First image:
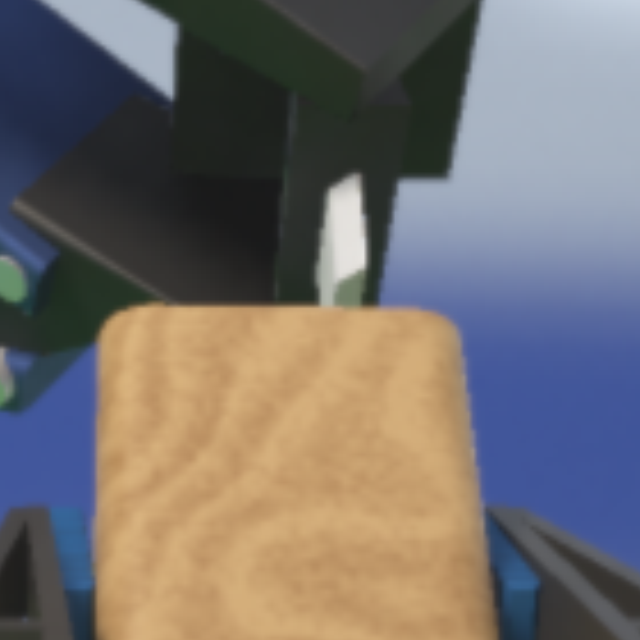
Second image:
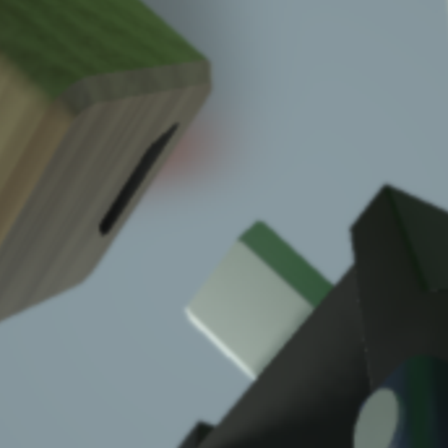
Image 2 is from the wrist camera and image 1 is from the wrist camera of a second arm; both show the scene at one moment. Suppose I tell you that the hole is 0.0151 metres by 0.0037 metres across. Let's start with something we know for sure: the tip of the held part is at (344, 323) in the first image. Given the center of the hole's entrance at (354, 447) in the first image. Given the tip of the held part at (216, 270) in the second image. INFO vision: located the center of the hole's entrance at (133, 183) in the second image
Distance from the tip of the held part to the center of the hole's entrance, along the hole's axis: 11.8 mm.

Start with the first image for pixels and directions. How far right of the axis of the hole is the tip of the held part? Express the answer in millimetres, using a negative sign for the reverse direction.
0.0
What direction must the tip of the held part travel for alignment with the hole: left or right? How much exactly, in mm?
0.0 mm
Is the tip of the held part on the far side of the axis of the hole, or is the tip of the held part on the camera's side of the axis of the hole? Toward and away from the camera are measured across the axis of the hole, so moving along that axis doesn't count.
camera's side
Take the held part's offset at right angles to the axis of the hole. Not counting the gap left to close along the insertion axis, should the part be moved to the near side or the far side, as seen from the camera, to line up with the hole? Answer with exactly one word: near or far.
far
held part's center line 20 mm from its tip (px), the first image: (329, 146)
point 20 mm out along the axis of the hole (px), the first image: (338, 254)
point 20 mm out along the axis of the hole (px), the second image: (284, 323)
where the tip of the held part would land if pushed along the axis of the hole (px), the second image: (129, 189)
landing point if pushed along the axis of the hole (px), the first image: (353, 440)
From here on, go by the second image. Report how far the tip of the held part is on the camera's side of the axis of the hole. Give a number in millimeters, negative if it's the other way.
-0.3
